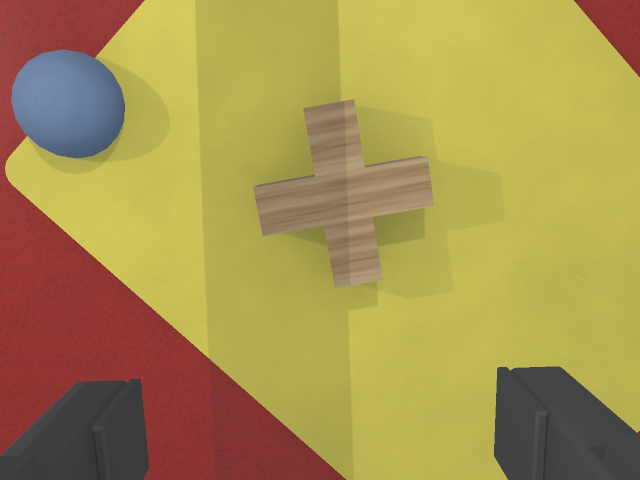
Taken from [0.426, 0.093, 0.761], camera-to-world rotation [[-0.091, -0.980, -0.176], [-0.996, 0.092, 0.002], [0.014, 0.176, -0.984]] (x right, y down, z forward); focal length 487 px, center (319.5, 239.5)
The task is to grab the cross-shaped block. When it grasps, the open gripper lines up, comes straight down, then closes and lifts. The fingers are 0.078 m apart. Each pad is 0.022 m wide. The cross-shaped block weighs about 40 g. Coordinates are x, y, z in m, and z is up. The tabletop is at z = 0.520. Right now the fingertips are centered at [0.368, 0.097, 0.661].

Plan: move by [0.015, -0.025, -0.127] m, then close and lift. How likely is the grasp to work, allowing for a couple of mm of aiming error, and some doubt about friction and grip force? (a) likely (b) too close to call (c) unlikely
c
